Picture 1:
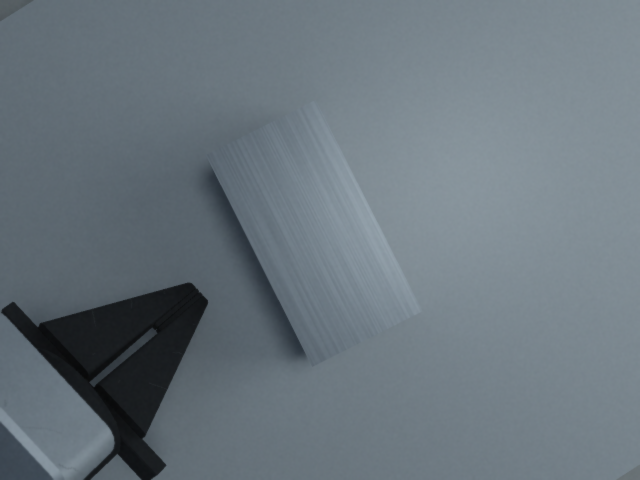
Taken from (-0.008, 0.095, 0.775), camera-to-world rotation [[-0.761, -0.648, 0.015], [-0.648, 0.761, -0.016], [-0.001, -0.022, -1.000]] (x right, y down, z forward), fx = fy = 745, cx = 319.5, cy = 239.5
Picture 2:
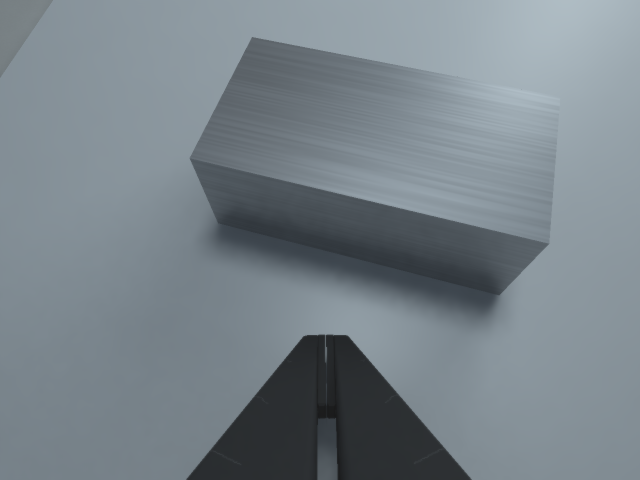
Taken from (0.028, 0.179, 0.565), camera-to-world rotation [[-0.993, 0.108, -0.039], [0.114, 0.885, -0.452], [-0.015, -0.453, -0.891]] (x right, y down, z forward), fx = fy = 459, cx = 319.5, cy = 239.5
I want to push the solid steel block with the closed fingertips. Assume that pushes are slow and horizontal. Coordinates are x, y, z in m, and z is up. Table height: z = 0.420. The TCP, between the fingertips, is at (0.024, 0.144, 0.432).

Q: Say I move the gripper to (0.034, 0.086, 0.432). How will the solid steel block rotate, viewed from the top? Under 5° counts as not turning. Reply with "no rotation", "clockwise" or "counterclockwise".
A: clockwise

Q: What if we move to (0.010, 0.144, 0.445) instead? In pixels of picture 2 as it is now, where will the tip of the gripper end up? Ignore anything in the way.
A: (380, 322)

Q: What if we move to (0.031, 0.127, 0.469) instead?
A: (290, 230)
